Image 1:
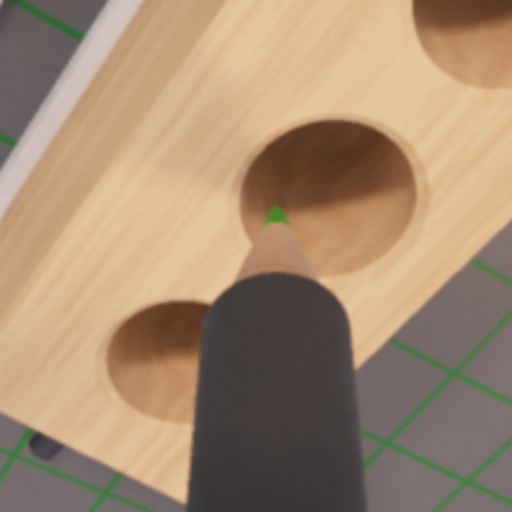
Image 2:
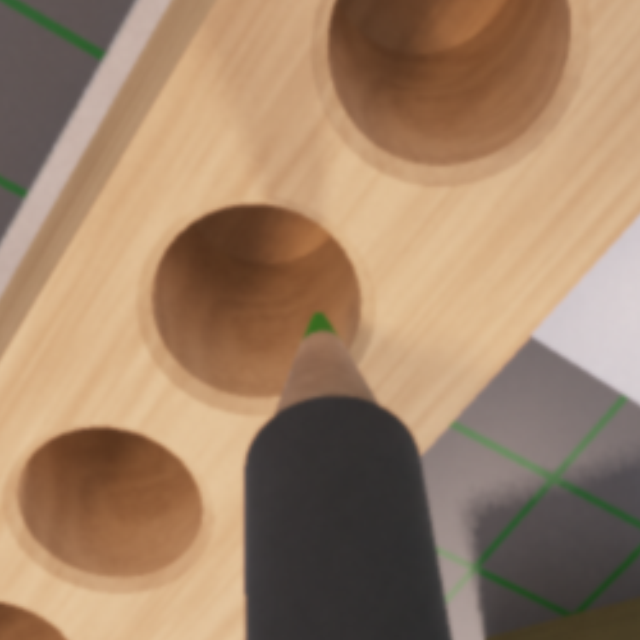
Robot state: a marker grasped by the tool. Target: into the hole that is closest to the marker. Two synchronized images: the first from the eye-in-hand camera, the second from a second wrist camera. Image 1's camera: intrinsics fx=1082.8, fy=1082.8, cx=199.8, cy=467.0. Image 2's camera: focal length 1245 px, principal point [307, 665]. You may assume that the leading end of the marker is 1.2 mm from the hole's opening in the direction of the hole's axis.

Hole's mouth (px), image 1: [328, 208]
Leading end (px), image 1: [276, 212]
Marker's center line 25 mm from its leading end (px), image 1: [276, 316]
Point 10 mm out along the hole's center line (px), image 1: [334, 248]
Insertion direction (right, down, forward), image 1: [0.01, -0.69, 0.73]
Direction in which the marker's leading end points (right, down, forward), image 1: [0.05, -0.67, 0.74]
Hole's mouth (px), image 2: [256, 313]
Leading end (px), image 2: [318, 318]
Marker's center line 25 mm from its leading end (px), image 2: [330, 447]
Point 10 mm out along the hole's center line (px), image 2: [253, 357]
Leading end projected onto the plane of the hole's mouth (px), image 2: [318, 313]
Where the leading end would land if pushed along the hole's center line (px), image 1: [275, 208]
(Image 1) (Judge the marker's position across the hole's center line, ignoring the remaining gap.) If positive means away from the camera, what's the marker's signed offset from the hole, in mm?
-1.2 mm
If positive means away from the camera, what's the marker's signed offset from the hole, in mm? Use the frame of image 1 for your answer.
-1.2 mm
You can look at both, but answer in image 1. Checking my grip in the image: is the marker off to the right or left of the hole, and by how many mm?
Left, 7.1 mm
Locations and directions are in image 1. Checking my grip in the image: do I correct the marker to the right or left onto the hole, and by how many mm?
Right, 7.1 mm
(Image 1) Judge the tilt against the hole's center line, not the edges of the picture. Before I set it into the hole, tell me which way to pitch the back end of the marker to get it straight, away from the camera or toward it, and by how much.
Away from the camera by 2°
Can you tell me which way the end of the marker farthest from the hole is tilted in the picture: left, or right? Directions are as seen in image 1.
Left
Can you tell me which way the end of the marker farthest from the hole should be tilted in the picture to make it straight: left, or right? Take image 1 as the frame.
Right
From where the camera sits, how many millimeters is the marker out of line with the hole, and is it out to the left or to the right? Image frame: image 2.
7.2 mm, to the right
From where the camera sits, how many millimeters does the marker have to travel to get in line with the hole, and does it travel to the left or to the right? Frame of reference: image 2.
7.2 mm, to the left
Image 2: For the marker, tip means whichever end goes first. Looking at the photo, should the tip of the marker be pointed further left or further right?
It should be pointed further right.
